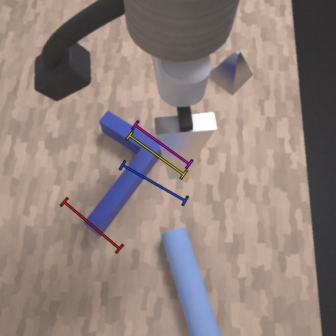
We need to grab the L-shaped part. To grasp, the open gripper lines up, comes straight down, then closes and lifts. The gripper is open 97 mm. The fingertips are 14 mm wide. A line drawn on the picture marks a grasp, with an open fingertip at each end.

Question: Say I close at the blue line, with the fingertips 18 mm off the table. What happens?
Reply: It's held firmly, and lifts cleanly.
